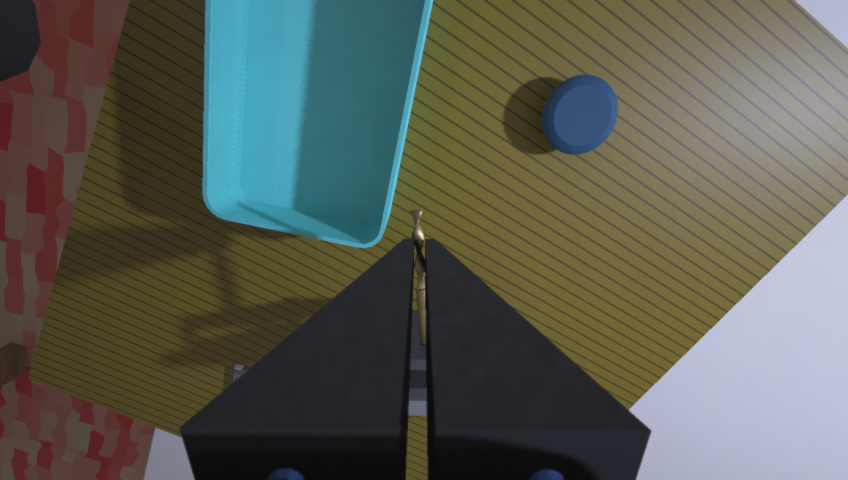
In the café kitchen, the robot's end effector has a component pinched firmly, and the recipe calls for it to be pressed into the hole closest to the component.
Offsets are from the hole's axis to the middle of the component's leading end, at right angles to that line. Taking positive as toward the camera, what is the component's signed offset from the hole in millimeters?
+4.5 mm
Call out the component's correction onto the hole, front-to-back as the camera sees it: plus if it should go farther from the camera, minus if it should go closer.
+4.5 mm
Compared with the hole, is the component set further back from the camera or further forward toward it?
Further forward
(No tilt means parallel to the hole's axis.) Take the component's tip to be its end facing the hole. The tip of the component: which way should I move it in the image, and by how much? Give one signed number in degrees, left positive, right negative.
4°
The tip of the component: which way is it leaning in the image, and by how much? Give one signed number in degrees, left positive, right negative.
-4°
